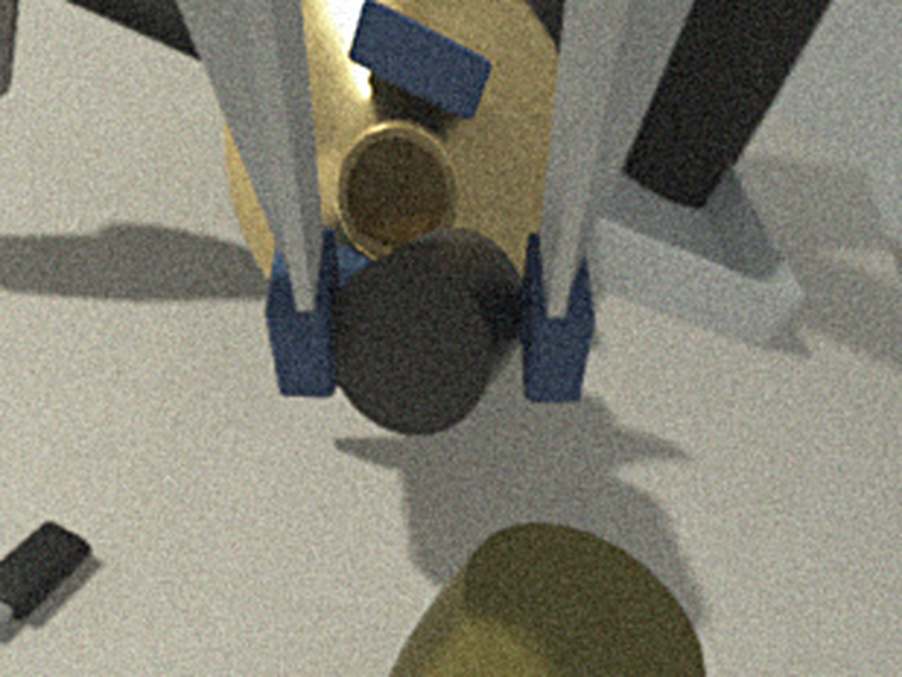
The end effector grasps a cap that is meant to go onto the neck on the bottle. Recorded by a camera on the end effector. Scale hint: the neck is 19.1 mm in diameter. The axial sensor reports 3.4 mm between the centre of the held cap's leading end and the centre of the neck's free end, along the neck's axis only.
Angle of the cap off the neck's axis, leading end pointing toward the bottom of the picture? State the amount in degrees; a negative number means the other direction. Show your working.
Leading end at (455, 309)
20 mm back along its center line: (418, 341)
If it were straight, that would be at (458, 343)
The difference has a component of 0.5 px toward the top of the picture
At about 7.3 px/mm, that's 0.5 / 7.3 = 0.1 mm
Its tail end leans asin(0.1 / 20) = 0° that way
So: 0

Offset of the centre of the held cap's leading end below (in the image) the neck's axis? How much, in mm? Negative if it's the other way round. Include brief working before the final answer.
Leading end at (455, 309), neck at (397, 197)
Gap along the axis ≈ 3.4 mm
Pushed straight on, it lands at (454, 304)
Its miss has a component of 106.6 px toward the bottom of the picture
Scale that way ≈ 6.92 px/mm
Offset = 106.6 / 6.92 = 15.4 mm
So: 15.4

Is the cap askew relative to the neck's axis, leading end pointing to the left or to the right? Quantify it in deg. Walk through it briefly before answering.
Leading end at (455, 309)
20 mm back along its center line: (418, 341)
If it were straight, that would be at (458, 343)
The difference has a component of 39.7 px to the left
At about 7.05 px/mm, that's 39.7 / 7.05 = 5.6 mm
Its tail end leans asin(5.6 / 20) = 16° that way, so its leading end points to the right
So: 16° right

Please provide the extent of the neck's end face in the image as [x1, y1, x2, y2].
[335, 123, 459, 265]

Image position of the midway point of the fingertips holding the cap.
(430, 355)
